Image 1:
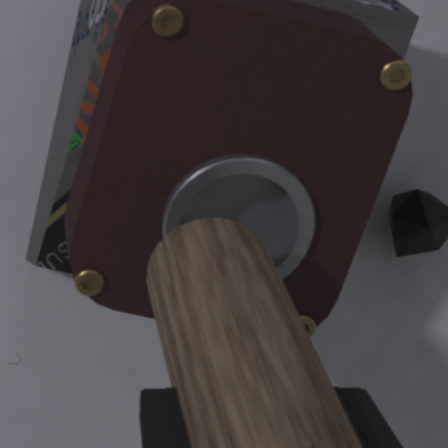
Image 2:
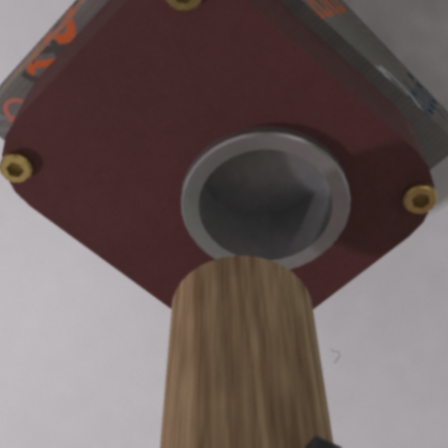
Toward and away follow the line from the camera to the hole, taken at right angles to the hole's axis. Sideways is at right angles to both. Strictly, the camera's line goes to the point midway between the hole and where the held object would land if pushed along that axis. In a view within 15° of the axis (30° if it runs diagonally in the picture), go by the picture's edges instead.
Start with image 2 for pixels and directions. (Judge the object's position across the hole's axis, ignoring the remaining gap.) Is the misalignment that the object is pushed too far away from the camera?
Yes
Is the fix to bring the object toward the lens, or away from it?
Toward the lens, 7 mm.
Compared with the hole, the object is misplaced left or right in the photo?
Left
